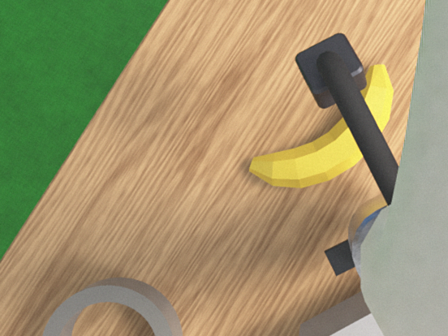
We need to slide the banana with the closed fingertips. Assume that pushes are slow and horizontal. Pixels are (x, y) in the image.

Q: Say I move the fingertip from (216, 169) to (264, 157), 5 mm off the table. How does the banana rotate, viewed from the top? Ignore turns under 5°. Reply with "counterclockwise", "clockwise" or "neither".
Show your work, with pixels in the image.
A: In the image, it goes mostly right.
The center of mass is at (335, 140).
The push's line passes through the center of mass.
Pushing right, through the center of mass, slides it with almost no turn.
Answer: neither
